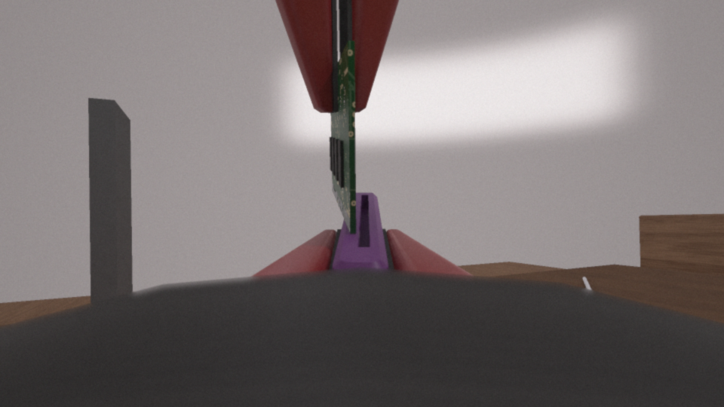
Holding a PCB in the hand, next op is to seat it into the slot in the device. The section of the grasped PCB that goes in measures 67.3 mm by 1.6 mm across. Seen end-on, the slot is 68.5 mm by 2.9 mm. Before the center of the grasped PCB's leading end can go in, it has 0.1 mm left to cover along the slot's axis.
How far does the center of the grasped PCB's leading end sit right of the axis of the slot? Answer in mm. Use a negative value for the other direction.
-7.8
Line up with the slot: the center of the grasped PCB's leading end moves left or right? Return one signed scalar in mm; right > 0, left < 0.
7.8
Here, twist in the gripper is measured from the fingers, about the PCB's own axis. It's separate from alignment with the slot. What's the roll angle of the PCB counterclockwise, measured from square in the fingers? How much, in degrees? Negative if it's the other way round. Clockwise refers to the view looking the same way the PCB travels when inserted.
-11
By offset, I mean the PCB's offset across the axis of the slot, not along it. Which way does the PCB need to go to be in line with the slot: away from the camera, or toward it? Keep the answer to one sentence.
It needs to go toward the camera.
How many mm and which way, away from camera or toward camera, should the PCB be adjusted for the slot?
9.5 mm toward the camera.
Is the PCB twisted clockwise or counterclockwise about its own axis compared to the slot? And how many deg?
counterclockwise, 9°
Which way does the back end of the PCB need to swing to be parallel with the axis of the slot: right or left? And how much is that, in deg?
0°
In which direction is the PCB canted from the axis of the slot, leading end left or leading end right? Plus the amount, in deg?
0°
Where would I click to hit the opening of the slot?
(364, 213)
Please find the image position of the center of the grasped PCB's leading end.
(341, 207)
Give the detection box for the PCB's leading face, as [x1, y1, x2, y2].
[332, 191, 355, 233]
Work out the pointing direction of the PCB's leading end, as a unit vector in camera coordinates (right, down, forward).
[0.01, 0.97, 0.24]
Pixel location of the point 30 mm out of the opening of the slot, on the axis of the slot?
(364, 118)
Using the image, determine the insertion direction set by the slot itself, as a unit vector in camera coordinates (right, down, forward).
[0.01, 0.97, 0.24]
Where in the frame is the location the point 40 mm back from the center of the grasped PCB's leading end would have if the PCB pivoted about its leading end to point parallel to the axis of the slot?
(339, 86)
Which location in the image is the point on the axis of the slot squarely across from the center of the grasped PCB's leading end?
(364, 213)
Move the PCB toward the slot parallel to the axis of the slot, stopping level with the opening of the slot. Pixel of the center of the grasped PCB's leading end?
(341, 207)
